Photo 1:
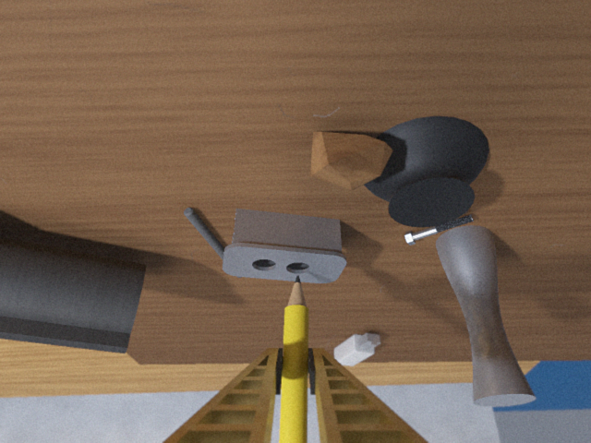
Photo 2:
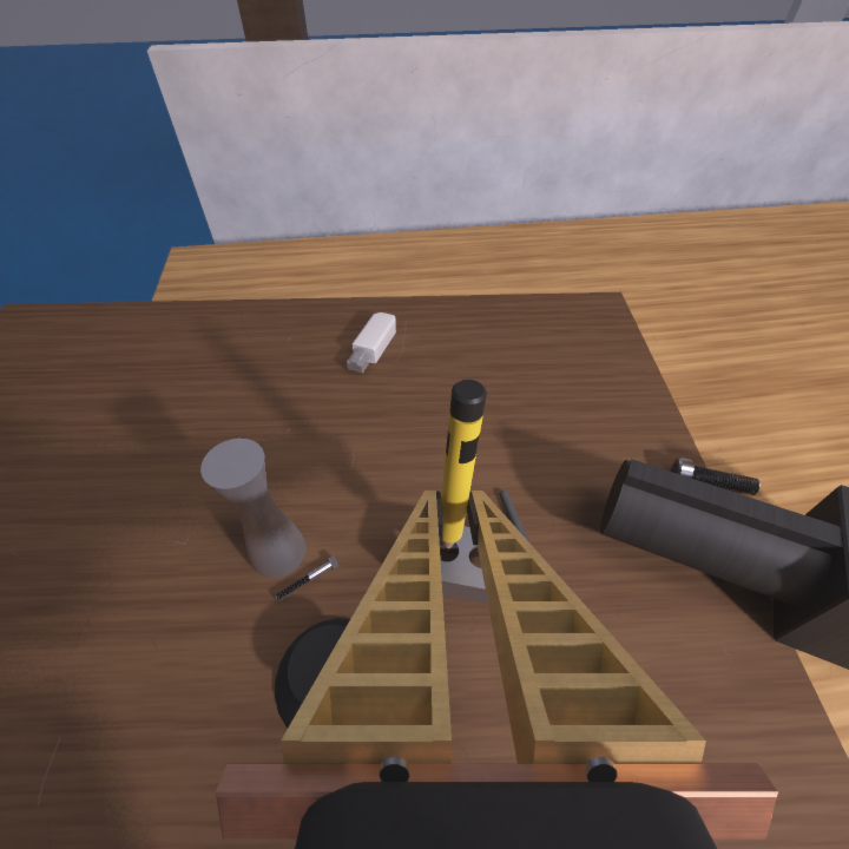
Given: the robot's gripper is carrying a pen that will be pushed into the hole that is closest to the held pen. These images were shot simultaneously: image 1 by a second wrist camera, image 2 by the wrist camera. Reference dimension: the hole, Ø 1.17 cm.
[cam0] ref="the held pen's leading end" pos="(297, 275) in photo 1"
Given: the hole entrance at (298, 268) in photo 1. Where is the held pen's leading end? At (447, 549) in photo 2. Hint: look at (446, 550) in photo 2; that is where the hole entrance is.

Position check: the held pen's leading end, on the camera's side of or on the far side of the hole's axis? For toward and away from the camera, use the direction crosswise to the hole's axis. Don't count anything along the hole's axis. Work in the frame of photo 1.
camera's side

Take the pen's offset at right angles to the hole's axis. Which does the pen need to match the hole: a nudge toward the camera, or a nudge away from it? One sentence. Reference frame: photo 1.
It needs a nudge away from the camera.
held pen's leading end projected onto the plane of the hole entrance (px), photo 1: (297, 266)
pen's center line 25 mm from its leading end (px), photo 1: (296, 327)

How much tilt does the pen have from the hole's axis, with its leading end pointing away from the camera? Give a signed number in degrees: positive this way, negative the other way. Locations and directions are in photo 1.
-1.5

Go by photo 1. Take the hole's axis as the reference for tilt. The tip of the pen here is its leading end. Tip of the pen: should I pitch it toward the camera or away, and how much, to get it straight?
Away, 1.5°
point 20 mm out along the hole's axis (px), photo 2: (448, 530)

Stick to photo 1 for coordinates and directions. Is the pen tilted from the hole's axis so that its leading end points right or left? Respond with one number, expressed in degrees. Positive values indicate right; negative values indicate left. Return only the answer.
+1.7

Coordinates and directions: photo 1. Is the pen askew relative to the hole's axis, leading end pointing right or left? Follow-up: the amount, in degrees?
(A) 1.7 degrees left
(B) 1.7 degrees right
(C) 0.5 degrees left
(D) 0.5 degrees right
B
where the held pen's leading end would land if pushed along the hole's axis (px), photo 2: (447, 554)
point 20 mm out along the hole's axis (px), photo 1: (298, 307)
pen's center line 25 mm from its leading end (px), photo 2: (451, 521)
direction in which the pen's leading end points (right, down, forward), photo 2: [-0.03, 0.66, 0.75]

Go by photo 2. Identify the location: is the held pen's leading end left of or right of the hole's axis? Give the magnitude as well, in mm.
0.3 mm right
